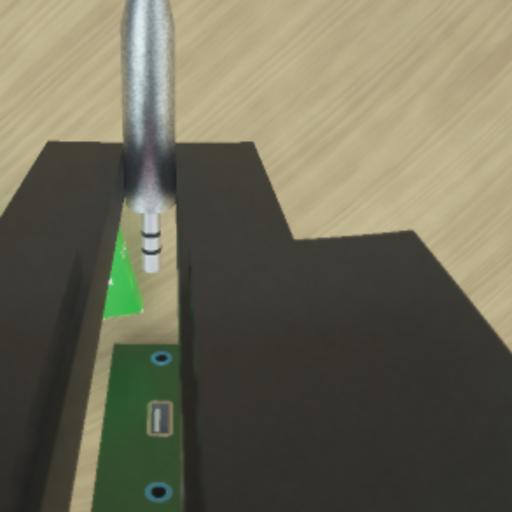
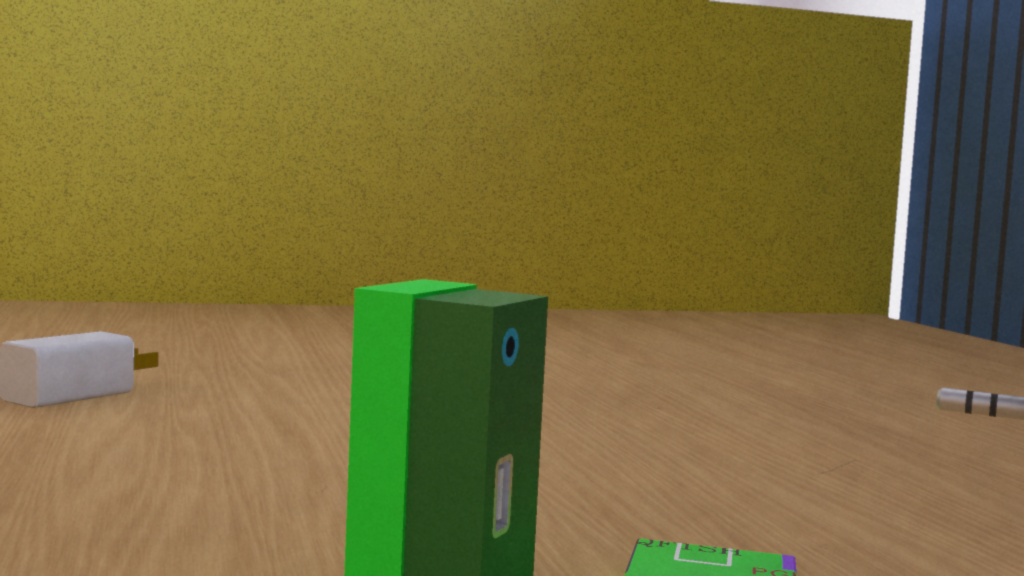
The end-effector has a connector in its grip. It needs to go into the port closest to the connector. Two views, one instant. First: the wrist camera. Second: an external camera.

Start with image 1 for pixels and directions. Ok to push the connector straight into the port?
Yes. It's lined up and straight, so slide it straight in.
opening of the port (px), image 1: [158, 492]
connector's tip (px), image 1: [151, 269]
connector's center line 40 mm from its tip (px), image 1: [147, 54]
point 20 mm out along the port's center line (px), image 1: [157, 449]
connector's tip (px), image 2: [937, 398]
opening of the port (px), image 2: [510, 346]
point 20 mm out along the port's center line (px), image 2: [613, 359]
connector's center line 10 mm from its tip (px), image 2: [1006, 406]
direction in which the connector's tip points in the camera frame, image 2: [-0.91, -0.09, 0.41]
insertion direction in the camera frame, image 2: [-0.90, -0.09, 0.42]
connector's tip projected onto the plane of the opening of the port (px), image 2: [510, 347]
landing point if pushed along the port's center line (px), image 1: [157, 491]

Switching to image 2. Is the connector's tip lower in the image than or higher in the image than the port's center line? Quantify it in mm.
0.0 mm
